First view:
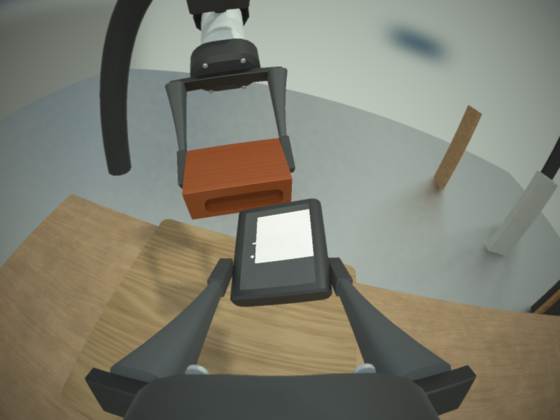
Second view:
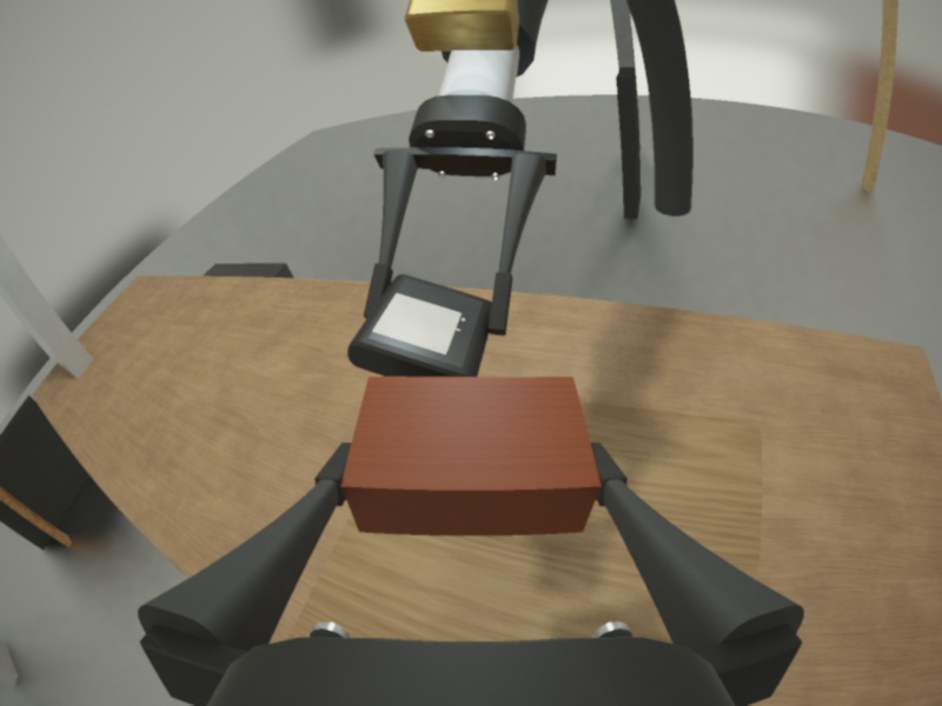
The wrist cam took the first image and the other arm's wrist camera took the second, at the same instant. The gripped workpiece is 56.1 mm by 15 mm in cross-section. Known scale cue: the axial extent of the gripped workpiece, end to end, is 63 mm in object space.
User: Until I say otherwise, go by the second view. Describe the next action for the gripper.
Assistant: Swing the gripped workpiece's back end 10.4 degrees left, pivoting on its leading end. Turn it 14.0 degrees clockwise, as seen from its back end. Move the gripped workpiece 23 mm right and 1 mm to the far side. Then push it straight in.
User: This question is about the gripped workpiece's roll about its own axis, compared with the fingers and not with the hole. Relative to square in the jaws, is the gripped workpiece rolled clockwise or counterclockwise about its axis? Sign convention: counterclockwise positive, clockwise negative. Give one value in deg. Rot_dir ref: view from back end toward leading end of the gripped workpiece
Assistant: 14.0
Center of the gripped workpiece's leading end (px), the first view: [279, 209]
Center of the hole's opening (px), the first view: [244, 201]
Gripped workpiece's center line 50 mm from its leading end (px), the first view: [279, 278]
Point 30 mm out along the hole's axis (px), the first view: [248, 235]
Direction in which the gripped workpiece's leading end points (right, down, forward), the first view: [-0.01, -0.76, 0.65]
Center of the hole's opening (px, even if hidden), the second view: [462, 408]
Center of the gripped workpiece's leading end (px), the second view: [408, 373]
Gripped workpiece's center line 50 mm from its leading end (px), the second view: [437, 310]
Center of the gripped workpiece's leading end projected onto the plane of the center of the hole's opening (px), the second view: [403, 399]
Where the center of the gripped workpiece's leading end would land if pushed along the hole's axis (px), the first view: [275, 193]
